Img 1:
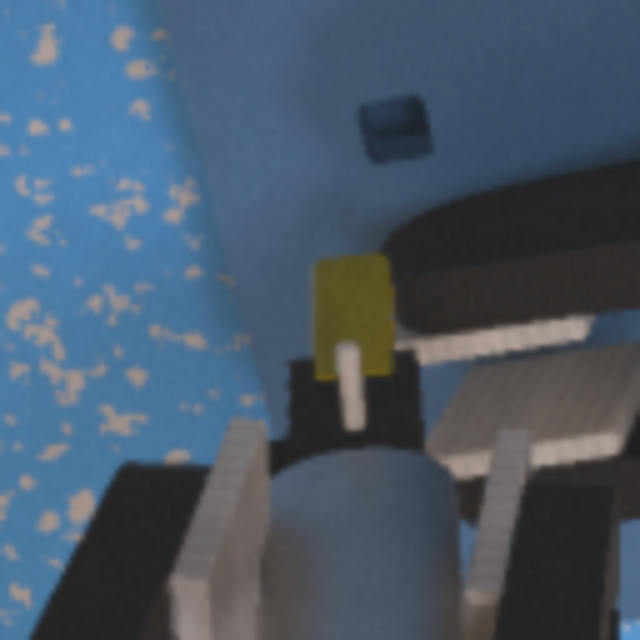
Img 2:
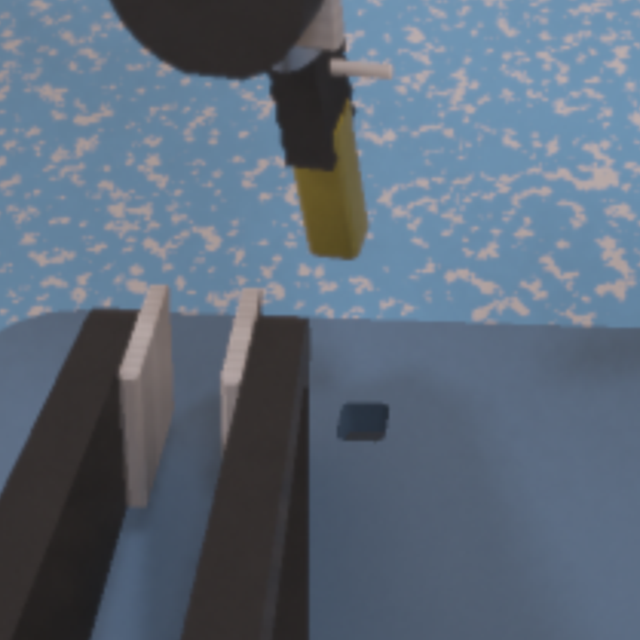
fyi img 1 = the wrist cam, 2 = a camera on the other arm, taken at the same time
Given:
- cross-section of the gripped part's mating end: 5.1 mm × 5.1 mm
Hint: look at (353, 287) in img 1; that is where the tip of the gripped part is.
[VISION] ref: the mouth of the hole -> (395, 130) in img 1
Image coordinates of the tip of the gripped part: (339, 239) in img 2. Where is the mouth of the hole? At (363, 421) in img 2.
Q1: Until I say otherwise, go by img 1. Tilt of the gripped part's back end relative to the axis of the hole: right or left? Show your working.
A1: Tip at (353, 287)
30 mm back along its center line: (360, 526)
If it were straight, that would be at (308, 534)
The difference has a component of 49.5 px right
At about 17.7 px/mm, that's 49.5 / 17.7 = 2.8 mm
Its back end leans asin(2.8 / 30) = 5° that way, so its tip points left
Answer: Right

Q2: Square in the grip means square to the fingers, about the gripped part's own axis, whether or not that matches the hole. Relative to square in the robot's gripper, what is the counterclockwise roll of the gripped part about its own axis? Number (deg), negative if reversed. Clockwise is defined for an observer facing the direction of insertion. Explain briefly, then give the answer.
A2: Across its tip, its midline runs from (315, 290) to (390, 283)
Square in the fingers, that would run from (315, 288) to (390, 285)
So it's rolled about 4° counterclockwise
Answer: 4

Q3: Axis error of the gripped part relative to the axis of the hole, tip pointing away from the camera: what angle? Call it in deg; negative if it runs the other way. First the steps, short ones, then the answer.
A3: Tip at (353, 287)
30 mm back along its center line: (360, 526)
If it were straight, that would be at (308, 534)
The difference has a component of 14.5 px towards the camera
At about 14.82 px/mm, that's 14.5 / 14.82 = 1.0 mm
Its back end leans asin(1.0 / 30) = 2° that way, so its tip points away from the camera
Answer: 2

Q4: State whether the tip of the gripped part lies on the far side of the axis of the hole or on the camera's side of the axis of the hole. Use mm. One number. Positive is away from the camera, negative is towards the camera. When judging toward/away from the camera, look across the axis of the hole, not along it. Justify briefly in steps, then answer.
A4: Img 1: tip at (353, 287), hole at (395, 130)
Img 2: tip at (339, 239), hole at (363, 421)
Let g be the gap along the axis, d the offset away from img 1's camera, and s the offset to the right in img 1
s ≈ -1.1 mm
In img 1 it looks 11.0 mm out along the axis: 0.42 g + 0.91 d + 0.01 s = 11.0
In img 2 it looks 17.4 mm out along the axis: 0.66 g + 0.43 d - 0.62 s = 17.4
Solving: g = 24.9 mm, d = 0.6 mm
Answer: 0.6

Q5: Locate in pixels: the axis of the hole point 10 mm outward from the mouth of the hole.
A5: (386, 186)

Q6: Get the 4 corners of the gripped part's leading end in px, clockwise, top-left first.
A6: (311, 257), (387, 250), (393, 316), (318, 323)

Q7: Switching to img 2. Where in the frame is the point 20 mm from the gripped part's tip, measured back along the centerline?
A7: (311, 83)

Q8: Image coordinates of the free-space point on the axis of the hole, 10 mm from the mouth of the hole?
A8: (354, 356)

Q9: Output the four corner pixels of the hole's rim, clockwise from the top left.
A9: (342, 401), (390, 403), (384, 442), (334, 439)

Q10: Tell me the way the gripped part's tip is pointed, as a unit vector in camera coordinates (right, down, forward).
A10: [0.09, 0.73, 0.67]

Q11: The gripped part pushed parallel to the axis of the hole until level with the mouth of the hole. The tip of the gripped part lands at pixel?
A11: (363, 412)

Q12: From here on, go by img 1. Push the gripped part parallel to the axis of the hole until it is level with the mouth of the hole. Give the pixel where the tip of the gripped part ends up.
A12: (380, 134)
